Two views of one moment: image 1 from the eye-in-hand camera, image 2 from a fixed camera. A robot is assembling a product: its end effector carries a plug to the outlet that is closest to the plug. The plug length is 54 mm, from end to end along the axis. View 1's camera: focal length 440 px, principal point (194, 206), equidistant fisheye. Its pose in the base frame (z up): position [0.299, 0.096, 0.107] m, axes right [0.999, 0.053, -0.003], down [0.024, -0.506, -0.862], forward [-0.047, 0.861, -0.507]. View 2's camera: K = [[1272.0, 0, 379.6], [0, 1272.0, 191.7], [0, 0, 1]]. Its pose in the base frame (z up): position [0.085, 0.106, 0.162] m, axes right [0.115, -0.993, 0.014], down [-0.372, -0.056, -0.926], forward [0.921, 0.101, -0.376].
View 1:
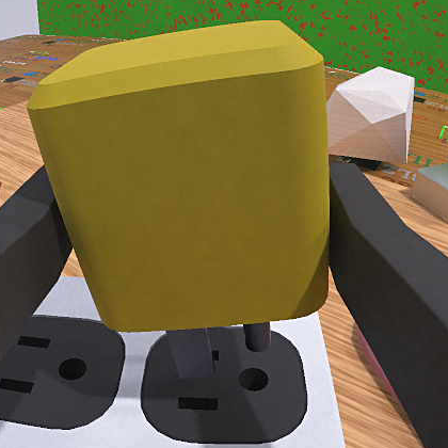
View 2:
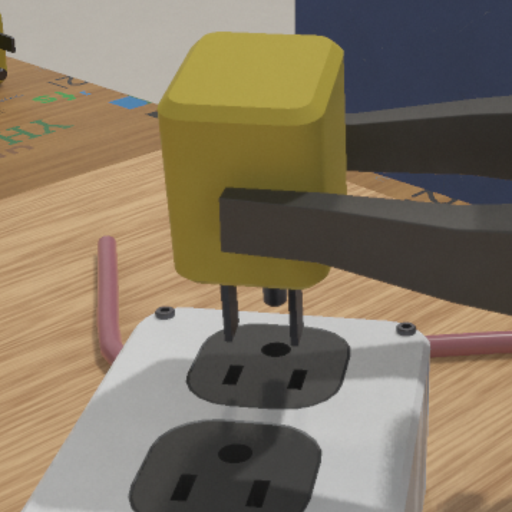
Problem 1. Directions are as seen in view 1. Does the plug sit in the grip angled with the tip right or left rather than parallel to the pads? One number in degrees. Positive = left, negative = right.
-9
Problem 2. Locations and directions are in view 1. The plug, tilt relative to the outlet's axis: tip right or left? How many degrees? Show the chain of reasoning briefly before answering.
Tip at (227, 347)
50 mm back along its center line: (178, 75)
If it were straight, that would be at (241, 71)
The difference has a component of 62.5 px left
At about 7.89 px/mm, that's 62.5 / 7.89 = 7.9 mm
Its upper end leans asin(7.9 / 50) = 9° that way, so its tip points right
Final answer: Right, 9°
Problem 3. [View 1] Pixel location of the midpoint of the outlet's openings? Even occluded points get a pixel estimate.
(224, 378)
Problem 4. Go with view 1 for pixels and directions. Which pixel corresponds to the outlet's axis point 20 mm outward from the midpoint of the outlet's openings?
(229, 308)
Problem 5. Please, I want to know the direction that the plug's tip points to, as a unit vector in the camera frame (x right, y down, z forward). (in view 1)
[0.16, 0.86, 0.49]
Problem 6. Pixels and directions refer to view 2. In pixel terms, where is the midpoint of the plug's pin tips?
(269, 319)
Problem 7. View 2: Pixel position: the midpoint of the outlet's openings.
(270, 363)
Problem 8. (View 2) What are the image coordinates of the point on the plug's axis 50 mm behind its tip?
(254, 89)
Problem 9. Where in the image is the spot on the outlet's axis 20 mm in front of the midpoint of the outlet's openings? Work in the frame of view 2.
(268, 273)
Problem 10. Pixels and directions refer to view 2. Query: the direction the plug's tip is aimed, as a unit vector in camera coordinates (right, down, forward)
[0.01, 0.86, 0.52]
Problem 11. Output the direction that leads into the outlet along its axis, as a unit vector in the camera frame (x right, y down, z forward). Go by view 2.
[-0.01, 0.93, 0.38]
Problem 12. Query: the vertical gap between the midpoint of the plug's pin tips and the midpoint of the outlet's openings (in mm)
10.0 mm
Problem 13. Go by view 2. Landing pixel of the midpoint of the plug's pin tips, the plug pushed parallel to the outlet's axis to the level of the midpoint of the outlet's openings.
(270, 364)
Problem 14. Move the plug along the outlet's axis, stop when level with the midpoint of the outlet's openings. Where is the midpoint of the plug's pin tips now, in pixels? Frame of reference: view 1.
(224, 379)
